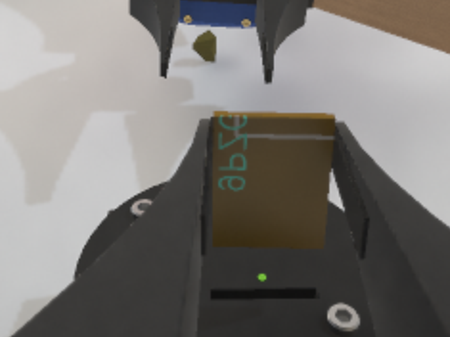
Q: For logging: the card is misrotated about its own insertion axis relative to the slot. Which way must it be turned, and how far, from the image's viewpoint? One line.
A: counterclockwise 3 degrees
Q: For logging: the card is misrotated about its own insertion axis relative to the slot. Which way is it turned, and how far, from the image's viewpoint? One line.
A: clockwise 3 degrees
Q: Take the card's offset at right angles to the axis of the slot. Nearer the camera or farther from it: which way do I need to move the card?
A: Farther from it.
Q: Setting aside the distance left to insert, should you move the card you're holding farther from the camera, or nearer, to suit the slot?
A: Farther
